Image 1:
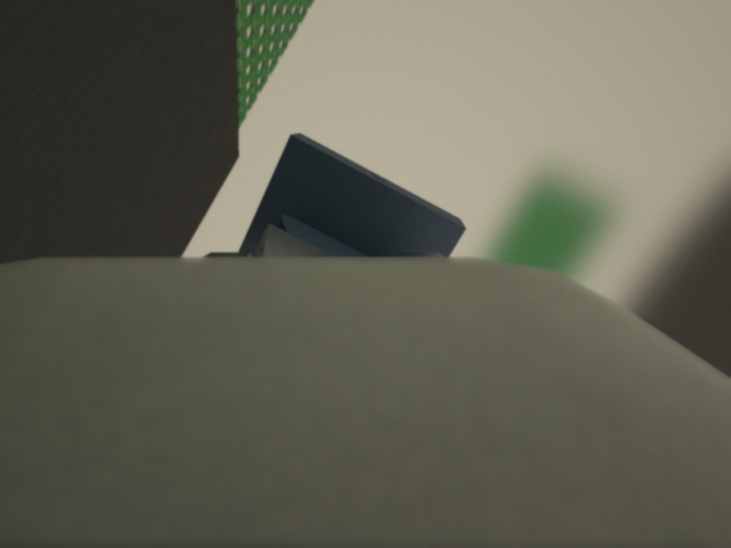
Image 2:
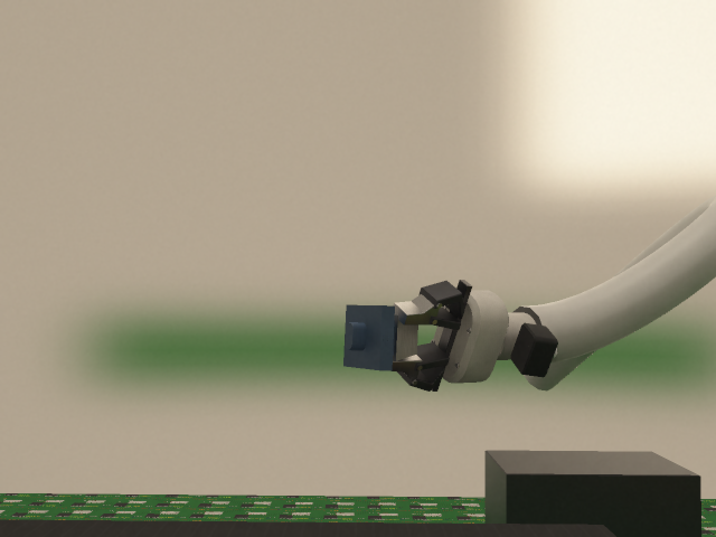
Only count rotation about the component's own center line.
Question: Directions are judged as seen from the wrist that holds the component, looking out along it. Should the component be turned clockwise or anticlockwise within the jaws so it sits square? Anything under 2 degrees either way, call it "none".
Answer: anticlockwise
